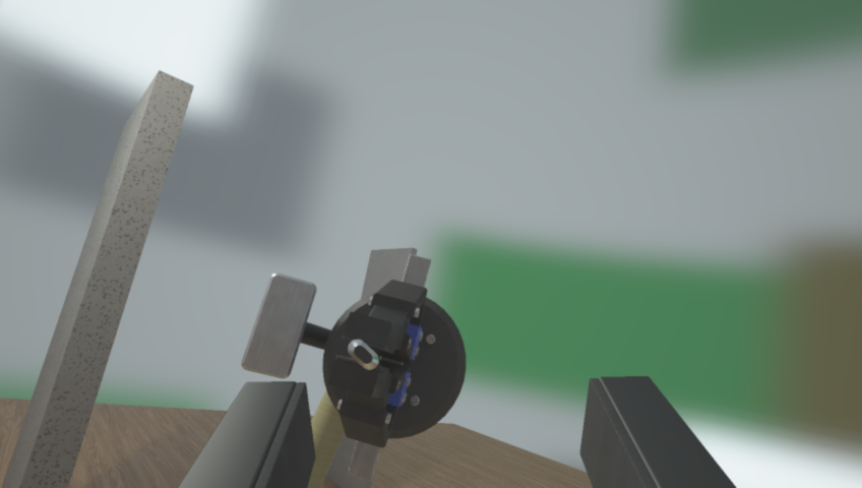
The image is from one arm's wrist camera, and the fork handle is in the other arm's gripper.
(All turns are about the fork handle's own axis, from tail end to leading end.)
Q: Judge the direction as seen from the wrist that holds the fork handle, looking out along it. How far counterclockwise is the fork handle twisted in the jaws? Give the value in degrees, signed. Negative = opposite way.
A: 27
